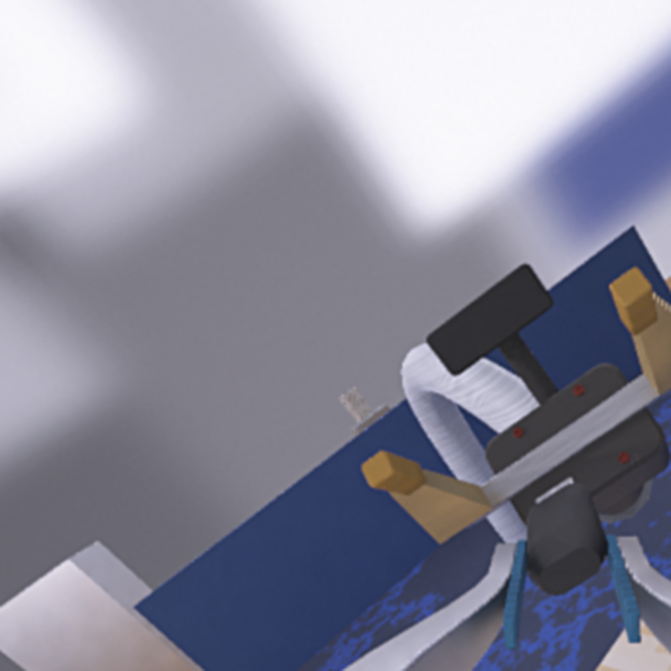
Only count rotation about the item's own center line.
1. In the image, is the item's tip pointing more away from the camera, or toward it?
Away
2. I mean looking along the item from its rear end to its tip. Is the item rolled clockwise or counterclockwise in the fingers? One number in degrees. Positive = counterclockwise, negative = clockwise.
30.2
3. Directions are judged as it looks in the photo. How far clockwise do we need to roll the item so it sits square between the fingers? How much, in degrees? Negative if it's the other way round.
30.2
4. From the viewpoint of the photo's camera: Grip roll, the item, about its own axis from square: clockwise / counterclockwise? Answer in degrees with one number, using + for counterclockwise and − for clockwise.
30.2
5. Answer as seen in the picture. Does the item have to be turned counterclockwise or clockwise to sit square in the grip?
Clockwise
